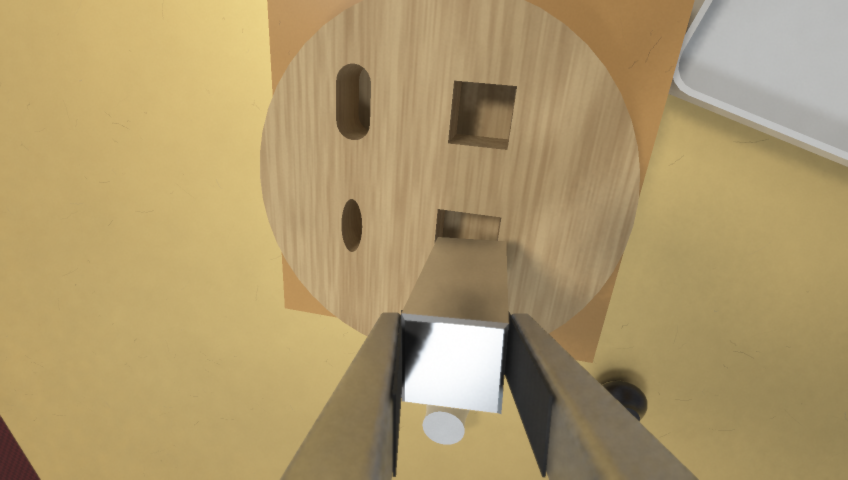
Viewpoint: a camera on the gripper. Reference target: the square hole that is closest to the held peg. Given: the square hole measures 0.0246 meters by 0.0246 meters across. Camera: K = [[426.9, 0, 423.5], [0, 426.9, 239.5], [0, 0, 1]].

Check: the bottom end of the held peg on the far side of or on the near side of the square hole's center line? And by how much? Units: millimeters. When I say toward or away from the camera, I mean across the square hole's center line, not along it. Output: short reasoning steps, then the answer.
Tip at x=470, y=269, square hole at x=465, y=242
Gap along the axis ≈ 14.7 mm
Pushed straight in, it lands at x=473, y=253
Its miss has a component of 9.0 px to the far side
Scale that way ≈ 2.33 px/mm
Offset = 9.0 / 2.33 = 3.9 mm
=> Far side, 3.9 mm
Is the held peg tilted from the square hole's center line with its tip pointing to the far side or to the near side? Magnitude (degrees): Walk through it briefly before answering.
Tip at x=470, y=269
50 mm back along its center line: x=456, y=341
If it were straight, that would be at x=452, y=352
The difference has a component of 11.6 px to the near side
At about 3.22 px/mm, that's 11.6 / 3.22 = 3.6 mm
Its back end leans asin(3.6 / 50) = 4° that way, so its tip points to the far side
=> Far side, 4 degrees
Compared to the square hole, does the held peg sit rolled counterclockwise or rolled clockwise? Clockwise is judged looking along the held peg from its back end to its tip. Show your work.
Across its tip, its midline runs from x=440, y=267 to x=500, y=272
Matched to the square hole, that would run from x=440, y=265 to x=500, y=274
So it's rolled about 5° counterclockwise
=> Counterclockwise
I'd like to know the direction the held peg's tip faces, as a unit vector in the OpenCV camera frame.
[0.17, -0.30, 0.94]
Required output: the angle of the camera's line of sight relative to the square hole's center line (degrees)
23 degrees
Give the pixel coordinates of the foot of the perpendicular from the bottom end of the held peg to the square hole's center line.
x=461, y=257
